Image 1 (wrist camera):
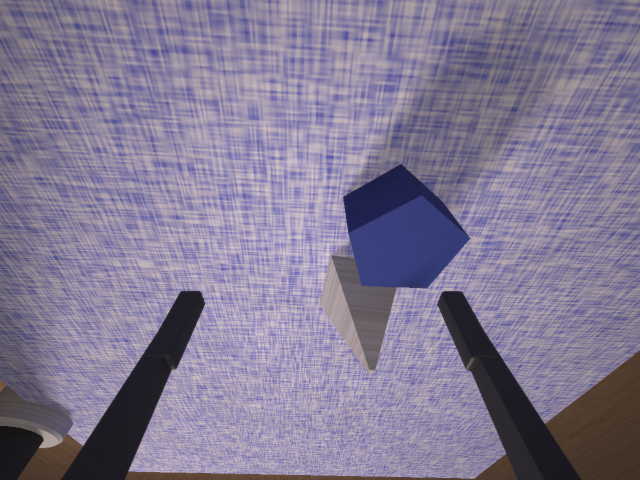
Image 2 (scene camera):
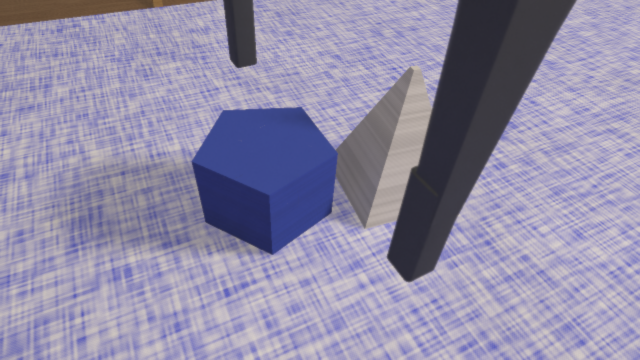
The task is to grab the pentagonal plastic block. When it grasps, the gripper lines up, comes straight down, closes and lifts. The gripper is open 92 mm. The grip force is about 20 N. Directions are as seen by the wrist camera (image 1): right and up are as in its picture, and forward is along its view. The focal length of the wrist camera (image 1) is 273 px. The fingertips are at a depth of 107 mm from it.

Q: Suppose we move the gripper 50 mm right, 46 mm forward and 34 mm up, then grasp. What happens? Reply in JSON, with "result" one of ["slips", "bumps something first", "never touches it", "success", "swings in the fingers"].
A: {"result": "success"}

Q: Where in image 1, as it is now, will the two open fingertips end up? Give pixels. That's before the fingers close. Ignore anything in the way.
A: [328, 219] and [493, 219]

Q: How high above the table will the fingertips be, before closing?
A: 14 mm

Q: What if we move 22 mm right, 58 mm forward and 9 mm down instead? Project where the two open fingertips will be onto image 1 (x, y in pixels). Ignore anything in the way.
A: [281, 292] and [434, 293]

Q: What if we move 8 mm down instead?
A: [203, 316] and [438, 317]
